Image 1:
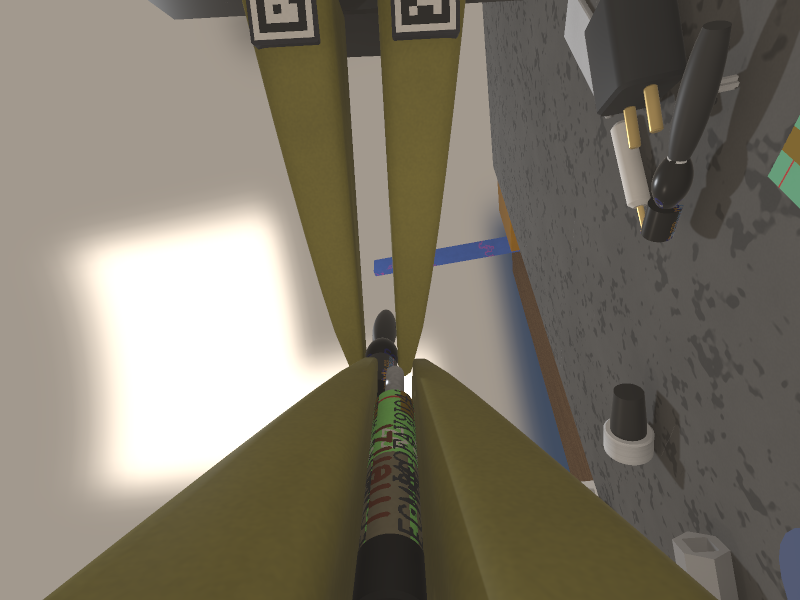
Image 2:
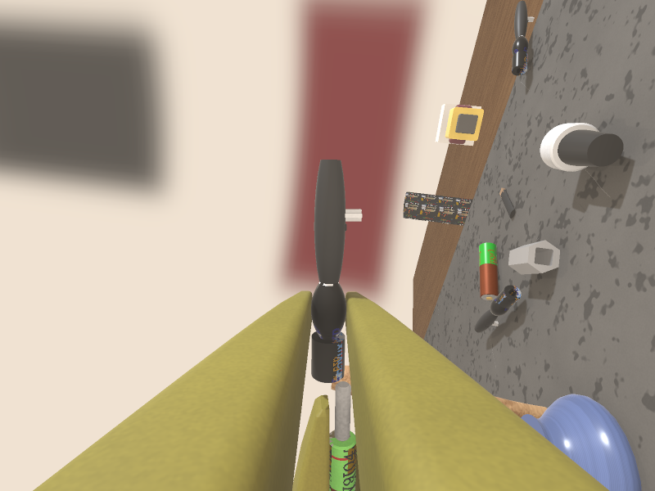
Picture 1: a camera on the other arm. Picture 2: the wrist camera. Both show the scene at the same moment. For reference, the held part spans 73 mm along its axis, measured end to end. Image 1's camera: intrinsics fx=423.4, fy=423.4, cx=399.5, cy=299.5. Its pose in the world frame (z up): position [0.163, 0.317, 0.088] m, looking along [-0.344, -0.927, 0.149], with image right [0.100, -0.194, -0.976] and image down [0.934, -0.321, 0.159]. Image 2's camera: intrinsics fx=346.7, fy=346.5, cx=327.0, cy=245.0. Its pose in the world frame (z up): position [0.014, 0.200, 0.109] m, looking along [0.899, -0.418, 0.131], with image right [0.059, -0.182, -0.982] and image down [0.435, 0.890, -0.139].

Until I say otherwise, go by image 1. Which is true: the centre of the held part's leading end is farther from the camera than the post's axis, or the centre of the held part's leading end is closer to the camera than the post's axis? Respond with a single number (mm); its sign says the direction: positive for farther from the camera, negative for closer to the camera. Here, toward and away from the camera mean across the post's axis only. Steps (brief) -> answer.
Image 1: leading end at (378, 387), post at (395, 372)
Image 2: leading end at (327, 374), post at (343, 384)
Let g be the gap along the axis, d the offset away from image 1's camera, and s the offset to the right in image 1
s ≈ -4.6 mm
In image 1 it looks -4.7 mm out along the axis: 0.42 g - 0.9 d - 0.04 s = -4.7
In image 2 it looks 3.1 mm out along the axis: 0.85 g + 0.52 d + 0.09 s = 3.1
Solving: g = 0.6 mm, d = 5.7 mm
Answer: 5.7

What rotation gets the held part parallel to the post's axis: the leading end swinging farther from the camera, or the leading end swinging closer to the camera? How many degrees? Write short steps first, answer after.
Leading end at (378, 387)
50 mm back along its center line: (384, 332)
If it were straight, that would be at (384, 332)
The difference has a component of 0.0 px farther from the camera
At about 2.24 px/mm, that's 0.0 / 2.24 = 0.0 mm
Its rear end leans asin(0.0 / 50) = 0° that way
Answer: 0°
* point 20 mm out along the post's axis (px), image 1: (395, 347)
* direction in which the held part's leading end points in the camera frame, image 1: [0.00, 0.27, -0.96]
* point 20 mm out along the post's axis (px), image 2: (344, 328)
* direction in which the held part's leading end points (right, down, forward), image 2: [-0.01, 0.99, 0.17]
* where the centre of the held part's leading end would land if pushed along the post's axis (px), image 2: (327, 375)
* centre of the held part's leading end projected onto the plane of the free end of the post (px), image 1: (378, 388)
